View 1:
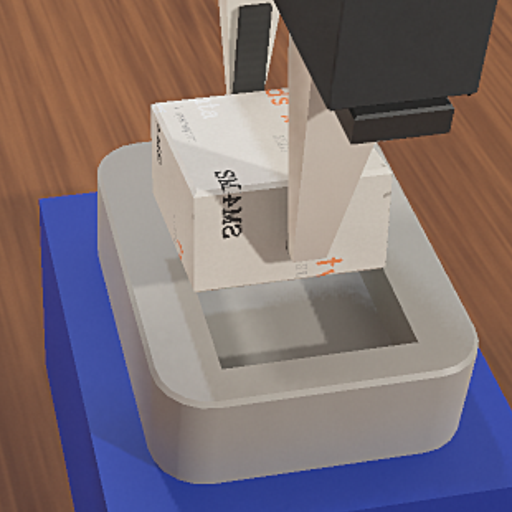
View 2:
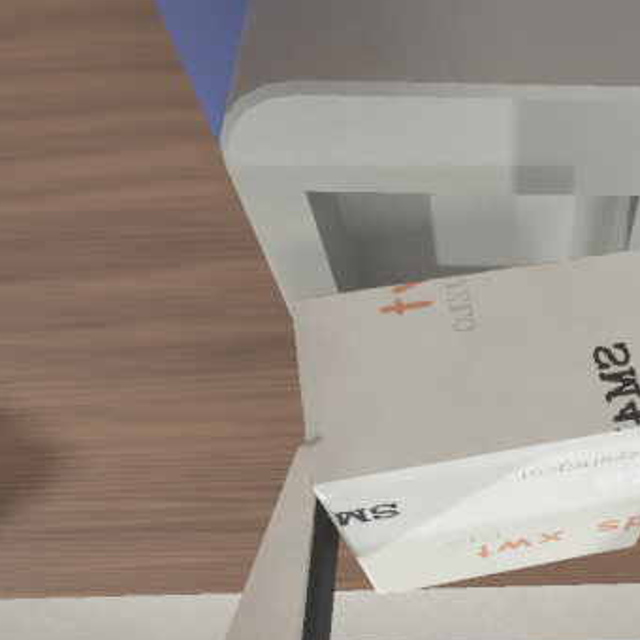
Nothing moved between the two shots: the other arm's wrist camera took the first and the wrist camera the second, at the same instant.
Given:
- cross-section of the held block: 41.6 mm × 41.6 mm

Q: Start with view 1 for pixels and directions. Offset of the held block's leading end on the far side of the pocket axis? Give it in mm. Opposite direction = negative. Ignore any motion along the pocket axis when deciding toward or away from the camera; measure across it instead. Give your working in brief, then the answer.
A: View 1: leading end at [262, 230], pocket at [291, 283]
View 2: leading end at [477, 366], pocket at [478, 300]
Let g be the gap along the axis, d the offset away from view 1's camera, and s the offset to the right in view 1
s ≈ -7.8 mm
In view 1 it looks 10.8 mm out along the axis: 0.7 g + 0.71 d + 0.01 s = 10.8
In view 2 it looks 0.0 mm across the axis (right is positive): 0.95 d - 0.32 s = 0.0
Solving: g = 18.2 mm, d = -2.6 mm
Final answer: -2.6

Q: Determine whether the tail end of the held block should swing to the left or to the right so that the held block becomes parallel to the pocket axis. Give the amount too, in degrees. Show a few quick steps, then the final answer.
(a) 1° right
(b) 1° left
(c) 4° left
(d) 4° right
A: Leading end at [262, 230]
20 mm back along its center line: [264, 153]
If it were straight, that would be at [269, 163]
The difference has a component of 6.3 px to the left
At about 4.68 px/mm, that's 6.3 / 4.68 = 1.3 mm
Its tail end leans asin(1.3 / 20) = 4° that way, so its leading end points to the right
Final answer: d

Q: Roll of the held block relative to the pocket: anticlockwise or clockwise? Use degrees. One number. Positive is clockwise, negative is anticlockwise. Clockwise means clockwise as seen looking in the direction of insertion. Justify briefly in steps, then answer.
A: Across its leading end, its midline runs from [176, 241] to [348, 220]
Matched to the pocket, that would run from [176, 241] to [348, 220]
So it's rolled about 0°
Final answer: 0

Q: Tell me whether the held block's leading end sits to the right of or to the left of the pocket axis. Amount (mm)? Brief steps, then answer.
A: Leading end at [262, 230], pocket at [291, 283]
Gap along the axis ≈ 18.1 mm
Pushed straight in, it lands at [257, 287]
Its miss has a component of 34.1 px to the left
Scale that way ≈ 4.35 px/mm
Offset = 34.1 / 4.35 = 7.8 mm
Final answer: Left, 7.8 mm

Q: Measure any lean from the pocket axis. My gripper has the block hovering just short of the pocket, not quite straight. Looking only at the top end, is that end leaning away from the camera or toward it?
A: Away from the camera.

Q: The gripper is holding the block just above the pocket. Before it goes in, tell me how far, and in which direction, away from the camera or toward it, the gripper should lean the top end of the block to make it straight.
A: 11 degrees, toward the camera

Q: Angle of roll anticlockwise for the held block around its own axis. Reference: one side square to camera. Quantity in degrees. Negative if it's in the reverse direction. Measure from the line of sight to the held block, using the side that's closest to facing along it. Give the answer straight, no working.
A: 17
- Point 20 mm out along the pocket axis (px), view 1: [299, 220]
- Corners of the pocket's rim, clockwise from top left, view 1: [176, 229], [353, 207], [418, 342], [221, 369]
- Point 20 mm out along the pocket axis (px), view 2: [477, 407]
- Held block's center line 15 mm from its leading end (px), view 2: [498, 459]
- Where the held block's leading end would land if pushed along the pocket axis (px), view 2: [479, 265]
